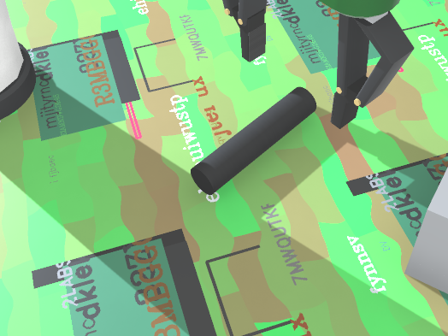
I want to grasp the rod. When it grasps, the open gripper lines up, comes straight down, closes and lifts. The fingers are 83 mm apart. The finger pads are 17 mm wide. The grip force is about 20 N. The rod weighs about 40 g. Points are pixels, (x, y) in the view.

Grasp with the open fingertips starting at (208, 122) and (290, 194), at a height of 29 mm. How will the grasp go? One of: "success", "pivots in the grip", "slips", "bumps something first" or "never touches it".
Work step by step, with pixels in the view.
Way in: clear.
Between the pads: nothing. They close 6 mm short of it.
Answer: never touches it
